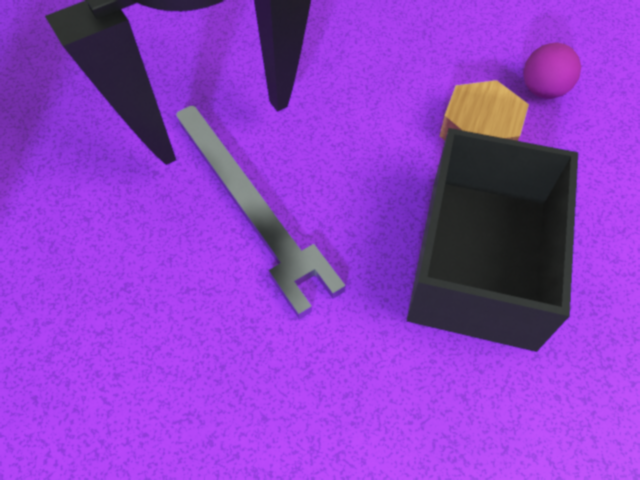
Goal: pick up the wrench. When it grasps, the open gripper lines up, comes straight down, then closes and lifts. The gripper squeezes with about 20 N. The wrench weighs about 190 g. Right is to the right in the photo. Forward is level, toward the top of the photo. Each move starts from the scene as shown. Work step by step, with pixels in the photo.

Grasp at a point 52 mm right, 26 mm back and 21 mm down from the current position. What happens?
Open fingertips: [257, 208] and [352, 158]
Their height above the table: 3 mm
Way in: a finger hits the wrench at [260, 209].
Answer: A finger hits the wrench on the way in.

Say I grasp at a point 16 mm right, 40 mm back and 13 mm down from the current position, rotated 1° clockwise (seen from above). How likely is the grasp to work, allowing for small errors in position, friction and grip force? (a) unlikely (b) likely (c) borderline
Open fingertips: [195, 219] and [297, 167]
Their height above the table: 11 mm
Way in: clear.
Between the pads: nothing. They close 3 mm short of it.
Answer: a

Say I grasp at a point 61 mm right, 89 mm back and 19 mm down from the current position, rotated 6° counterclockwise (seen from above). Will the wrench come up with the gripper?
Open fingertips: [269, 302] and [365, 233]
Their height above the table: 5 mm
Way in: clear.
The fingers overlap it by 3 mm from their tips.
Width at the pads: 31 mm
Once gripped, the pads press on it head-on.
Weight: about 190 g
Center of mass: [253, 207], 60 mm horizontally from the middle of where it's gripped
The pads can hold that.
Answer: Yes.

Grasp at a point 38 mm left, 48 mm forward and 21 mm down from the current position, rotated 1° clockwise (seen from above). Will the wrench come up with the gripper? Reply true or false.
Open fingertips: [134, 120] and [227, 79]
Their height above the table: 3 mm
Way in: clear.
Between the pads: nothing. They close 8 mm to the side of it.
Answer: false

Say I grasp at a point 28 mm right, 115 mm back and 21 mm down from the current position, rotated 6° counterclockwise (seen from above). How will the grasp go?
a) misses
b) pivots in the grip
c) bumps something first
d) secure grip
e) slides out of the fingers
Open fingertips: [209, 346] and [312, 273]
Their height above the table: 3 mm
Way in: a finger hits the wrench at [314, 258].
Answer: c

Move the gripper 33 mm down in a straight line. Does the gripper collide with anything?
Path of the gripper's tip: [224, 131] to [232, 162]
Height above the table: 24 mm to -9 mm
After 25 mm, a finger hits the table at [279, 124].
Answer: Yes.
